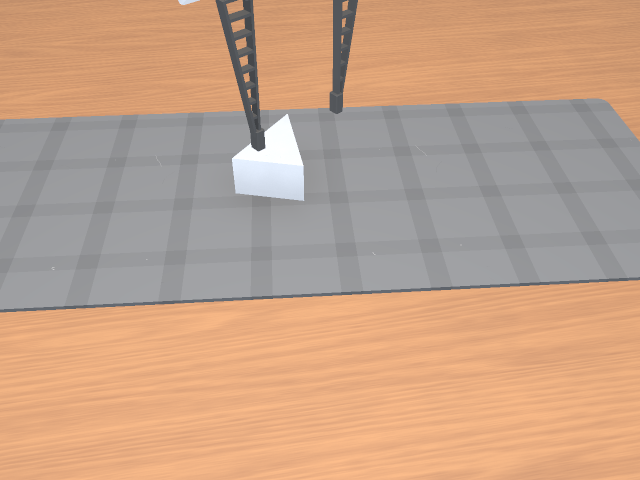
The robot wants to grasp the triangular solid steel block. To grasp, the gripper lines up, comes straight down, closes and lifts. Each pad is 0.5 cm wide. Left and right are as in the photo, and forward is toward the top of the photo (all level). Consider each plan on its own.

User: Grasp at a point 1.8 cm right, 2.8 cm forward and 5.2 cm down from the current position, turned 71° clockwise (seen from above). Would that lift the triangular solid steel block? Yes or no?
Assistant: No

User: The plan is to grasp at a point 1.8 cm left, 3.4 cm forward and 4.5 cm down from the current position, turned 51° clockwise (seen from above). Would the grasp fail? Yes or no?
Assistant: No

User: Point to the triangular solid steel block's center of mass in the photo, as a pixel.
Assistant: (275, 162)

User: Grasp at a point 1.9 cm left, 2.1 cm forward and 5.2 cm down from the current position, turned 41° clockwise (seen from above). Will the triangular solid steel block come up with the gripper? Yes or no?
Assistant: Yes

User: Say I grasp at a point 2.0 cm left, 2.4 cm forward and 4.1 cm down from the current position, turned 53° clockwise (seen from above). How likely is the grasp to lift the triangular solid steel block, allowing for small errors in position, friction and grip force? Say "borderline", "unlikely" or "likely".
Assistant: likely
